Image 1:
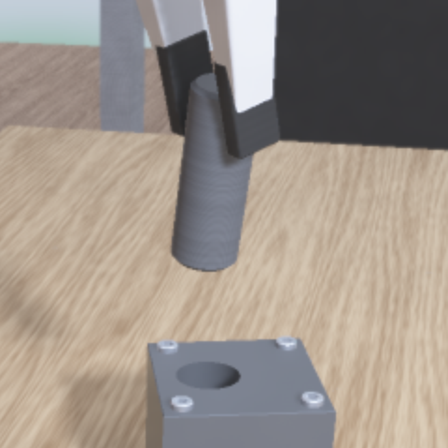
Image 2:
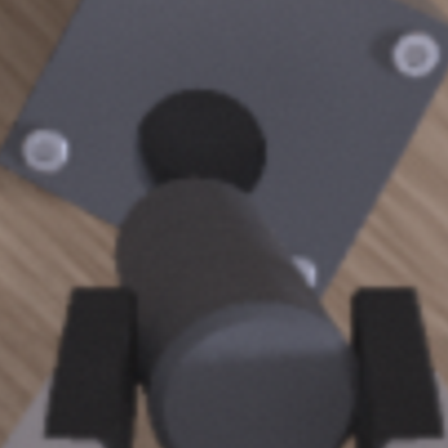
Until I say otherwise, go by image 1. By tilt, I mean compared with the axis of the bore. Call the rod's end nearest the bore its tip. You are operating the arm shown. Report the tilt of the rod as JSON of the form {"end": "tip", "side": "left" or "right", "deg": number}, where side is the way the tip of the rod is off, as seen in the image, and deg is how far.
{"end": "tip", "side": "left", "deg": 5}

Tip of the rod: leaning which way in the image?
Left

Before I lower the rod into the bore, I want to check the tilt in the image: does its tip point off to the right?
No

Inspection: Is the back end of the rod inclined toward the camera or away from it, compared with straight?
The back end is inclined 7° toward the camera.

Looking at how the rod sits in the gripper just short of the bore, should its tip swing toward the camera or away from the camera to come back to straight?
Its tip should swing 7° toward the camera.

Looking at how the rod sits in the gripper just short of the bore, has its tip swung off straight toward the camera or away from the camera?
Its tip has swung 7° away from the camera.

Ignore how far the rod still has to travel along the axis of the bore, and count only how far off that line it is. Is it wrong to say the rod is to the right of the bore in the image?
Yes

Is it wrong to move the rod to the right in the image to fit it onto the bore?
No

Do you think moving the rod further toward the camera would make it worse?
Yes

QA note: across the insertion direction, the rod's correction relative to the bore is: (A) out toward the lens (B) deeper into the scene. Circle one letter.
B
